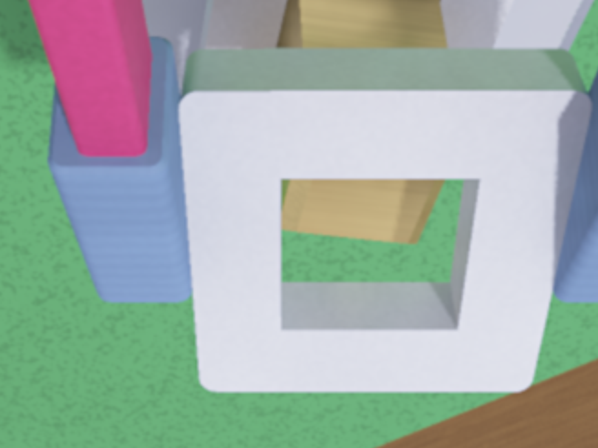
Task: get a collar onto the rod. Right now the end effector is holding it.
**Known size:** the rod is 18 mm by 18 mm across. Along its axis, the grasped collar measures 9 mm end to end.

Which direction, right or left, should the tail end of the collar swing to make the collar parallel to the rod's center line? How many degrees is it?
0.4 degrees right
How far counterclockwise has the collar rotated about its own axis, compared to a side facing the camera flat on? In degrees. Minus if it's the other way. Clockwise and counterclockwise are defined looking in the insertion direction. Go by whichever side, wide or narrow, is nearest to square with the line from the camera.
-7.4
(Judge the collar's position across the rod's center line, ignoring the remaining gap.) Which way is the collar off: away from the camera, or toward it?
toward
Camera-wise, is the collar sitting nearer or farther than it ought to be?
nearer
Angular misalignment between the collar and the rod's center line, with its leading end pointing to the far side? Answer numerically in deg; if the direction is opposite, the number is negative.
12.5
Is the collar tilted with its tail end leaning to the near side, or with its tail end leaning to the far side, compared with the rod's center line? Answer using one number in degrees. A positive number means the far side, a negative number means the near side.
-12.5
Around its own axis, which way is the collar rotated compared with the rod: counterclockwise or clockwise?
counterclockwise
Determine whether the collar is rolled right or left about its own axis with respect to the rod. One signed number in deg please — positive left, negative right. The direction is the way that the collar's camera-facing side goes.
11.0
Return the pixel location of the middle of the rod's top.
(367,197)
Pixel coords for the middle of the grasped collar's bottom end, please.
(369,211)
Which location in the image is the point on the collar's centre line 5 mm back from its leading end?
(372,238)
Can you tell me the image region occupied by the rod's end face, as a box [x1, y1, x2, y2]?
[296, 146, 443, 243]
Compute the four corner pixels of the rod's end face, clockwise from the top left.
(322,146), (443,161), (407,243), (296,231)
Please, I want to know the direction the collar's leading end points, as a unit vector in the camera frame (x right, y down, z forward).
[0.01, -0.70, 0.71]
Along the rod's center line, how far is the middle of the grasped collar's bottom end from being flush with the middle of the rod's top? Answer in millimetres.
8.3 mm
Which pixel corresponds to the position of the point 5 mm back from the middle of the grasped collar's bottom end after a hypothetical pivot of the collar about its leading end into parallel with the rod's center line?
(373,246)
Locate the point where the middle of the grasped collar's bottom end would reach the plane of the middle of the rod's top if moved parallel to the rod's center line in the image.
(364,156)
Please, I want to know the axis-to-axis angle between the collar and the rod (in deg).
12.5
